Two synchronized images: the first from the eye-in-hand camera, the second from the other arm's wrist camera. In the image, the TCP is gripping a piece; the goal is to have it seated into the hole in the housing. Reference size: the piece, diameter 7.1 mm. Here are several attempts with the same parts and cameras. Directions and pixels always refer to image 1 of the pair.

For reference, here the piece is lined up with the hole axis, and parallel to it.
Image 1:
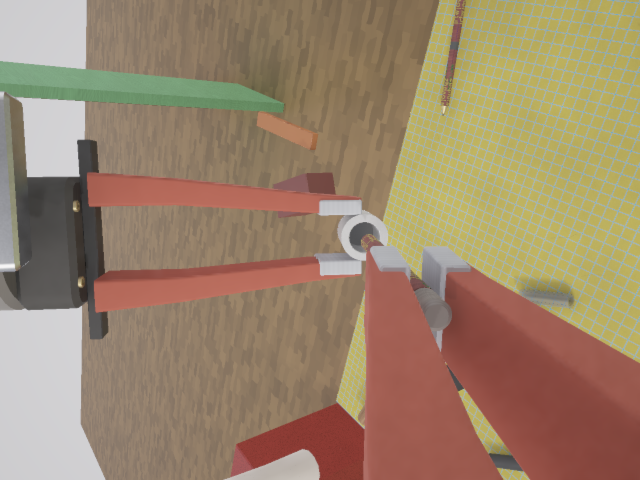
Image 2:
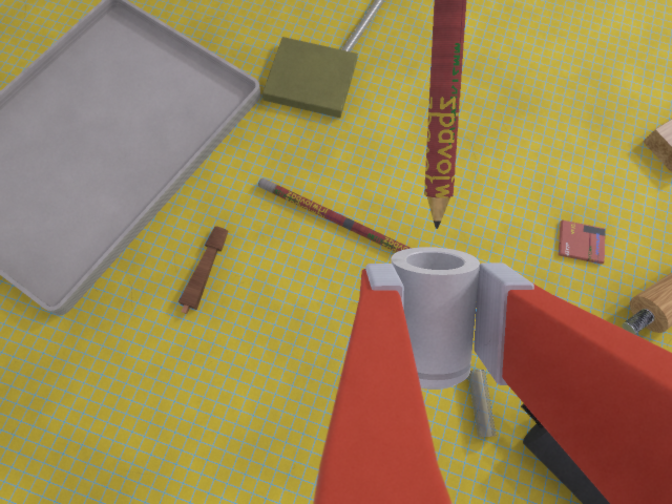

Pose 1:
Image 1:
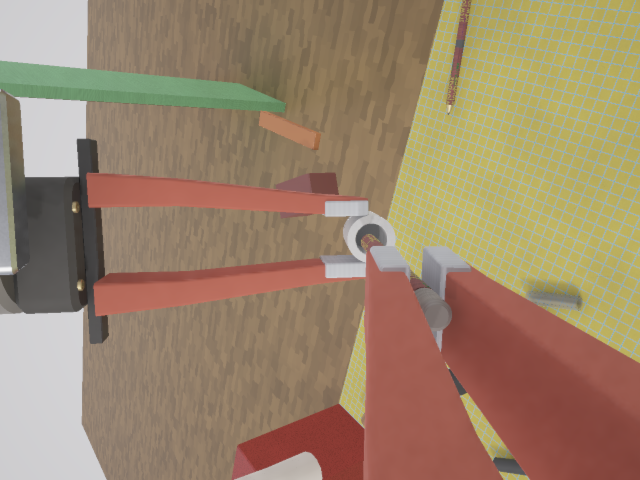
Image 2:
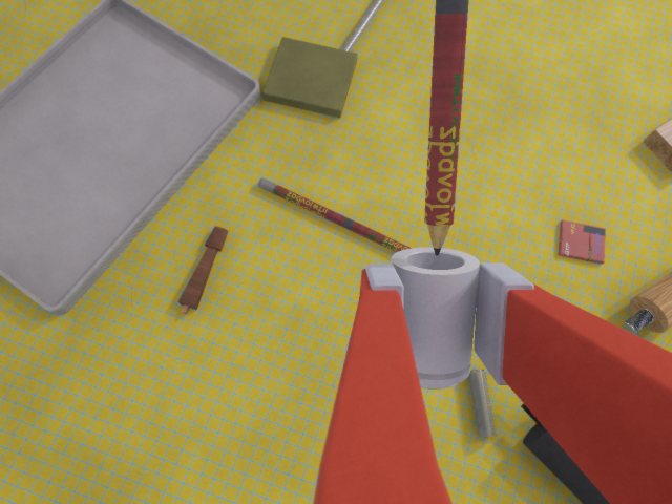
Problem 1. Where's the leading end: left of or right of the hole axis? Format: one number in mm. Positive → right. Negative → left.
-2.5

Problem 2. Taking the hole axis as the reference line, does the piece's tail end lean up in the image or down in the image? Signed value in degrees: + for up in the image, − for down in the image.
0.0

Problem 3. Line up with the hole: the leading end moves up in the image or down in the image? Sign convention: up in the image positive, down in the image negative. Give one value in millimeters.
-0.1

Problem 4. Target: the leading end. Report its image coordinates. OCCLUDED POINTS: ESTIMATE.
[366, 239]

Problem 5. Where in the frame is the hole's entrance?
[371, 239]

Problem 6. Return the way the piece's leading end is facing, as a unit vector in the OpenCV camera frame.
[-0.02, -0.13, 0.99]

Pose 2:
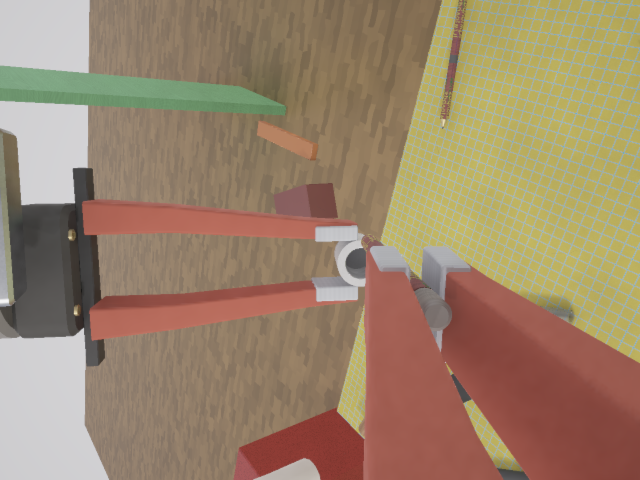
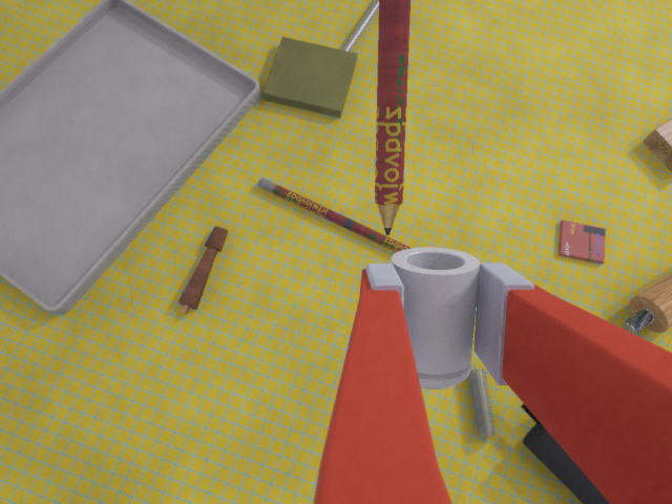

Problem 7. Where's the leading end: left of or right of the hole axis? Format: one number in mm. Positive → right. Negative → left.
1.9

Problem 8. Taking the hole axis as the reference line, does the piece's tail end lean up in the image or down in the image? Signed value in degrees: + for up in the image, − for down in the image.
0.0

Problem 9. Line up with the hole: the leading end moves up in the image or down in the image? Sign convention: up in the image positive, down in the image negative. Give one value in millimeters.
-12.2

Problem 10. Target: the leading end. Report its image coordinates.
[366, 239]

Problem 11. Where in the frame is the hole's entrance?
[360, 263]

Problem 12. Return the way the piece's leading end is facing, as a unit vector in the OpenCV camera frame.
[-0.02, -0.13, 0.99]

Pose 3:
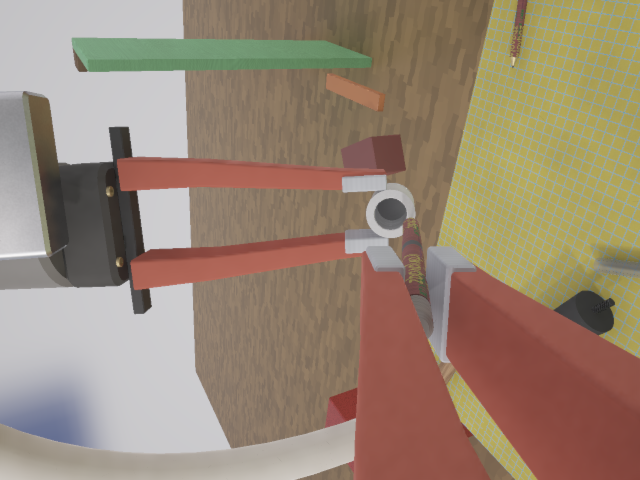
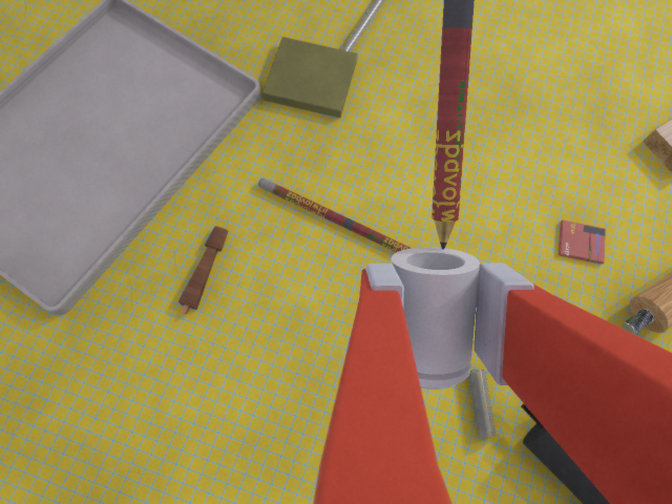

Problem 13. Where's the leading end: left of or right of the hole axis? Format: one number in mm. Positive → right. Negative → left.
9.2

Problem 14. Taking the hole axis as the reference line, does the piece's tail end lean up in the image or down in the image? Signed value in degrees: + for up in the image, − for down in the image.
0.0

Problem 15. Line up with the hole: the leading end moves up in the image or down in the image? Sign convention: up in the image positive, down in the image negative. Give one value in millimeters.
3.4

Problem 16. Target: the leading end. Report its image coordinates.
[410, 222]

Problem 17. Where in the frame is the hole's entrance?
[390, 214]

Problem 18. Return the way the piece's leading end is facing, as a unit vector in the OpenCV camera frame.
[0.16, -0.21, 0.97]
